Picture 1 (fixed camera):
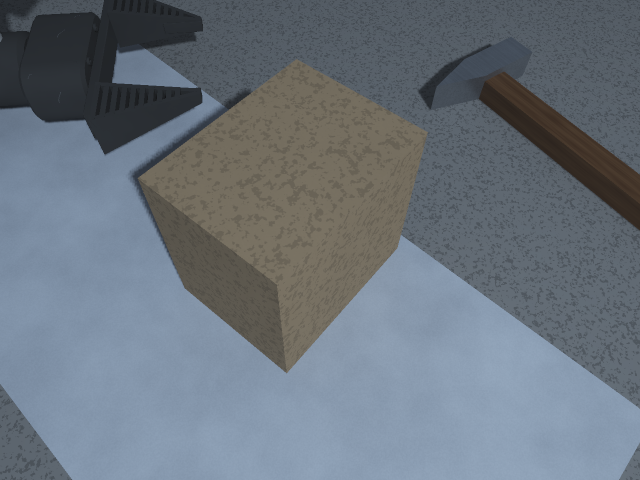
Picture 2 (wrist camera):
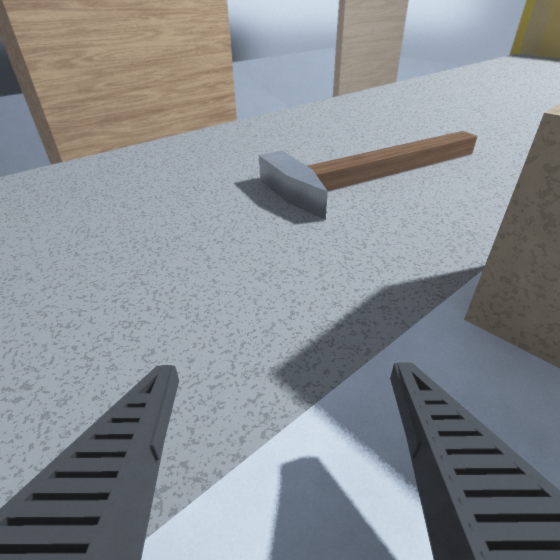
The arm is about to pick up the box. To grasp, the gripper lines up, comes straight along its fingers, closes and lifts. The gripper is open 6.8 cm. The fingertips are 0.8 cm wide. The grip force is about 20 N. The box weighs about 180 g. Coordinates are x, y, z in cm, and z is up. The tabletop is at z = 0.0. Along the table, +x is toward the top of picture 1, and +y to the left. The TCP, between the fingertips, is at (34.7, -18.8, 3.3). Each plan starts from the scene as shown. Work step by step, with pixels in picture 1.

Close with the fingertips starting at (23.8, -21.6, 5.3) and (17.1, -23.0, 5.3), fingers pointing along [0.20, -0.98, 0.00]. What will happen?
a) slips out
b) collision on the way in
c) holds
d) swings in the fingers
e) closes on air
Open fingertips: (223, 162) and (237, 274)
Their height above the table: 5.3 cm
Way in: a finger hits the box at (218, 282).
Answer: b

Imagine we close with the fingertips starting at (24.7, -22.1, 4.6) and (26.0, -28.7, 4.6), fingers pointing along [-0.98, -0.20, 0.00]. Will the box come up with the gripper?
Open fingertips: (234, 158) and (356, 141)
Their height above the table: 4.6 cm
Way in: clear.
The fingers overlap it by 1.3 cm from their tips.
They meet a corner or a slope.
That's too steep for friction to hold.
Answer: No

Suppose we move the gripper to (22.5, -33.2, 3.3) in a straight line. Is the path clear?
Path of the gripper's tip: (201, 57) to (439, 206)
Height above the table: 3.3 cm to 3.3 cm
After 7.5 cm, a finger hits the box at (289, 161).
Answer: No

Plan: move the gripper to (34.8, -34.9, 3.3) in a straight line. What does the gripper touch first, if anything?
Path of the gripper's tip: (201, 57) to (441, 60)
Height above the table: 3.3 cm to 3.3 cm
Nothing is in the way.
Answer: Nothing
